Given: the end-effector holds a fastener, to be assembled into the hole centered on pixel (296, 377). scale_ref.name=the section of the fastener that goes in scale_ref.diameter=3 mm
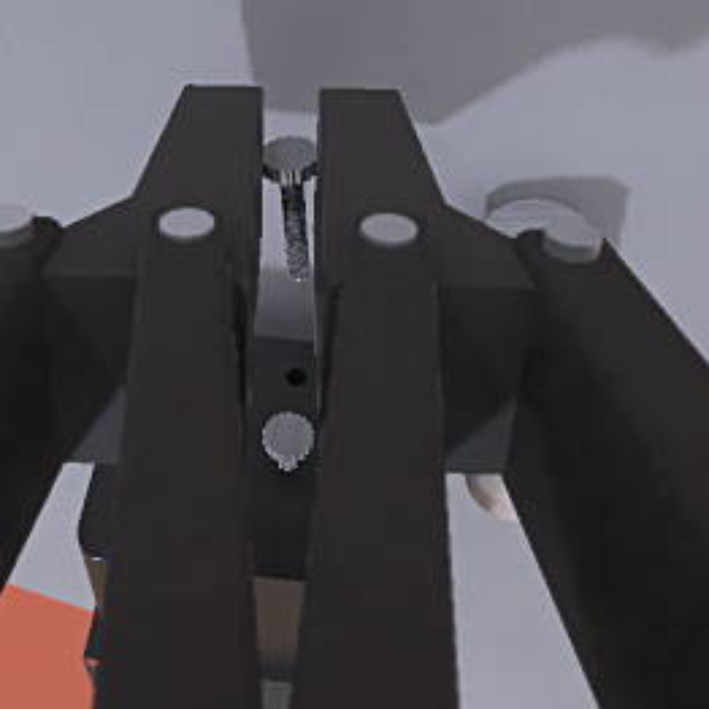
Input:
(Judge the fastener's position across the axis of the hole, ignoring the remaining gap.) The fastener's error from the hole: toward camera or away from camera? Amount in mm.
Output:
Toward camera, 5.8 mm.
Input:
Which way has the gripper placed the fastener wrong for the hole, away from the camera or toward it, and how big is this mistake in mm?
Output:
Toward the camera, 5.8 mm.
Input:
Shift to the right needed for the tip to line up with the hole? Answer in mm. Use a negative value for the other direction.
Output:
+0.3
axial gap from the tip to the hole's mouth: 32.4 mm
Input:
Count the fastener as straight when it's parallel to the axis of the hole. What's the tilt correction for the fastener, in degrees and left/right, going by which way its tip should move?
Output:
5.1° left
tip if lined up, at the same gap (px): (302, 241)
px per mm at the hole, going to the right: 6.2
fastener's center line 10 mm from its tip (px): (294, 216)
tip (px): (299, 273)
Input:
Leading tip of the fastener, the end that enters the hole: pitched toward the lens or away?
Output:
Toward the lens
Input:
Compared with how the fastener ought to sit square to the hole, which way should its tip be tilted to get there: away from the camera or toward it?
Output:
Away from the camera
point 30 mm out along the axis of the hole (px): (302, 253)
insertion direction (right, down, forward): [-0.01, 0.72, 0.69]
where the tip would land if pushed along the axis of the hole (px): (293, 408)
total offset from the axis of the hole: 5.8 mm
